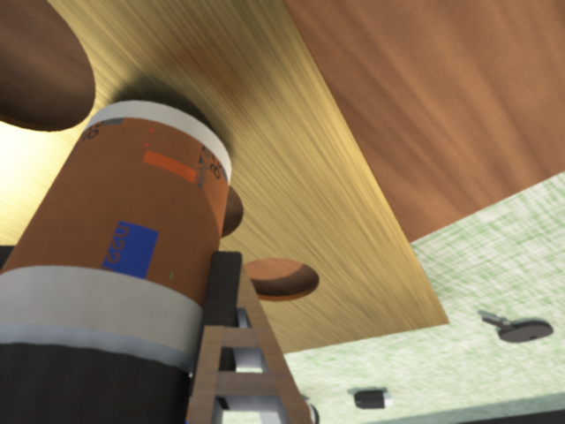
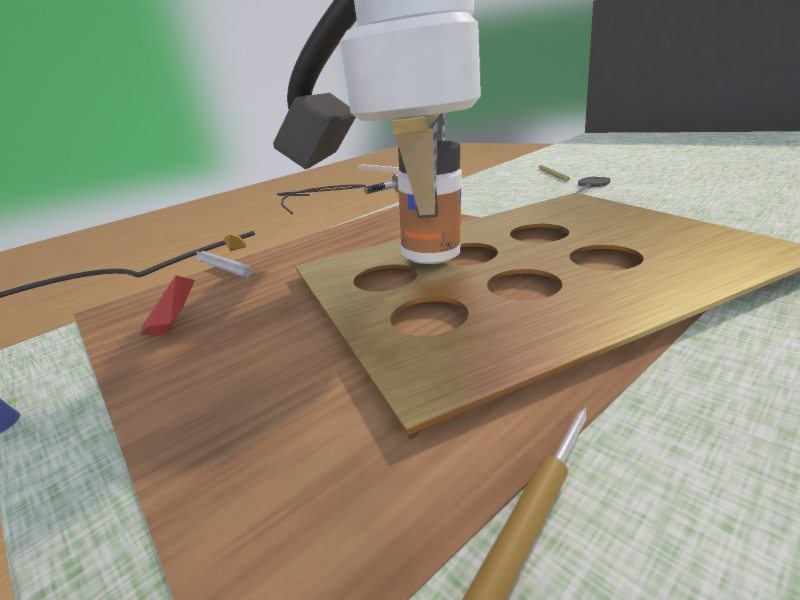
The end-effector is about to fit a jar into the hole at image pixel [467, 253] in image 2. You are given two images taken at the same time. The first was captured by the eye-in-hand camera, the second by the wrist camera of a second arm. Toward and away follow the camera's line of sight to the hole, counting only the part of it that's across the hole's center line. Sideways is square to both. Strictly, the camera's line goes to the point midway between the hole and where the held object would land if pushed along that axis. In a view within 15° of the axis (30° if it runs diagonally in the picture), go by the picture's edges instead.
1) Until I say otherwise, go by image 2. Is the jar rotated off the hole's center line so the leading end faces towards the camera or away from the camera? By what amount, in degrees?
1° away
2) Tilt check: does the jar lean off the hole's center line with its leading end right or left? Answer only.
left
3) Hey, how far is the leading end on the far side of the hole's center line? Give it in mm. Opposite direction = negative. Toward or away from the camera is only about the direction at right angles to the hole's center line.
+0.7
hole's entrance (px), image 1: x=185, y=208
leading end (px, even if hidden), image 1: x=163, y=156
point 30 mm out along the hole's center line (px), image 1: x=161, y=298
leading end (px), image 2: x=430, y=253
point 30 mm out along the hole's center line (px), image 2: x=464, y=204
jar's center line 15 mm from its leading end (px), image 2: x=430, y=229
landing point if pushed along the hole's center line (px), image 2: x=430, y=256
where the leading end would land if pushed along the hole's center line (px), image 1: x=164, y=152
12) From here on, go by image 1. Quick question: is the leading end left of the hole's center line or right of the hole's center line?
left
